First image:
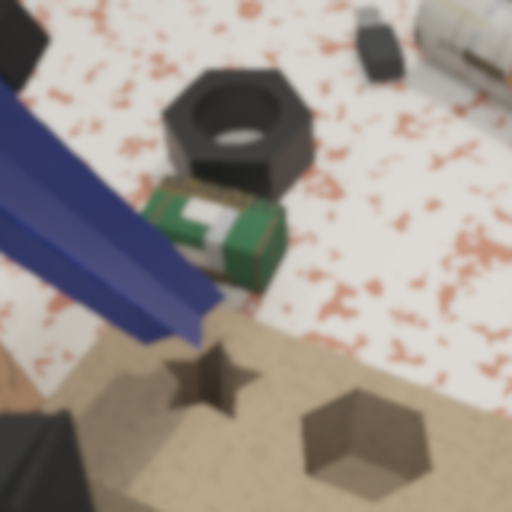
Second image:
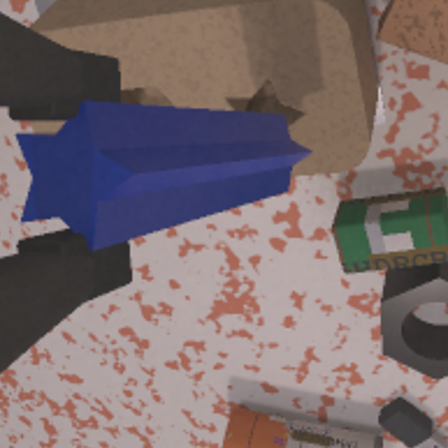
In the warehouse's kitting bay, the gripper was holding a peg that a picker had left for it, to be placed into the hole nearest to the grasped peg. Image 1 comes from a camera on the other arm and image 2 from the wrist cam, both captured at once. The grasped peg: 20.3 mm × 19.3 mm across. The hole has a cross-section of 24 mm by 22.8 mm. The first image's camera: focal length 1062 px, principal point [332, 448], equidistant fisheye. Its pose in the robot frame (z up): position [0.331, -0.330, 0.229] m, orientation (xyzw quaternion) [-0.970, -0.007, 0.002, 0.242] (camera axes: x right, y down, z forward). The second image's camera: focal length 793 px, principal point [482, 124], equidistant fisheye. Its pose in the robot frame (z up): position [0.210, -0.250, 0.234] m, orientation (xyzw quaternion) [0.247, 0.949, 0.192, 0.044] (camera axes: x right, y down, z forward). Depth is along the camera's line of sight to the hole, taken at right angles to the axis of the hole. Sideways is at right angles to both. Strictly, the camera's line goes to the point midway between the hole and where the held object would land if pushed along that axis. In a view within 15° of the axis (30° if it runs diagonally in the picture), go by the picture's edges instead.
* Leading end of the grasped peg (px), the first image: [179, 308]
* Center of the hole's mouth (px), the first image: [209, 379]
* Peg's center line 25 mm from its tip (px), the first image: [138, 276]
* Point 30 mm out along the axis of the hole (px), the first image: [207, 282]
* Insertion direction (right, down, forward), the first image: [-0.07, 0.60, 0.80]
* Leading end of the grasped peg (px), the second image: [274, 153]
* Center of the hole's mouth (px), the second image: [263, 117]
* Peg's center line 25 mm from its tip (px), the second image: [245, 156]
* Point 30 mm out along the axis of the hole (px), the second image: [240, 180]
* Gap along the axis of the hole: 18.9 mm
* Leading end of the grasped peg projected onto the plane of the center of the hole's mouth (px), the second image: [287, 115]
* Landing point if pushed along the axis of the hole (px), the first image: [182, 367]
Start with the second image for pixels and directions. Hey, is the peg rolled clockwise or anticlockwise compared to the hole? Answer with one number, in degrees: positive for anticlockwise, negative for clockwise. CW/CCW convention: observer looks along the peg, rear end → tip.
-2
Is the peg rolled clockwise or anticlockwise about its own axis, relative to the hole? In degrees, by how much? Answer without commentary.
Clockwise, 2°
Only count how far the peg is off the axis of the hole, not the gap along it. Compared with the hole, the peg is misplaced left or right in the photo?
Right
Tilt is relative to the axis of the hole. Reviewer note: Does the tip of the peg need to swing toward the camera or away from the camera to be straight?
The tip needs to swing 29° toward the camera.
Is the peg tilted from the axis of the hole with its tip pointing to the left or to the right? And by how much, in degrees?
Right, 15°
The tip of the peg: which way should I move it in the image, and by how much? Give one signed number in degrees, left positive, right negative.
15°
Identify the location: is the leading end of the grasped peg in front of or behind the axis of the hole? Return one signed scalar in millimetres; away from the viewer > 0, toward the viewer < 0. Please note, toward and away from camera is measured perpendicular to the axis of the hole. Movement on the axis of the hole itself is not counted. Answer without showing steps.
-3.4
